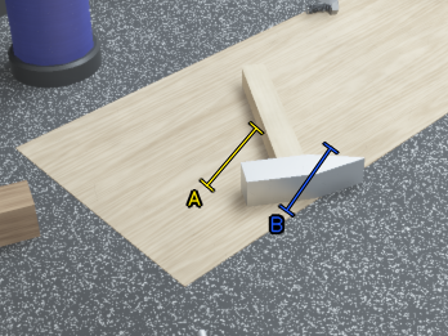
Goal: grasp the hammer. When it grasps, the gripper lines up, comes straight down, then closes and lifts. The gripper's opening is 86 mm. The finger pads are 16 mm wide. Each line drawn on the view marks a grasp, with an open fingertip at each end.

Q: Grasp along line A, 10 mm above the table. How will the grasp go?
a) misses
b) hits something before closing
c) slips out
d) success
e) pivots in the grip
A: b
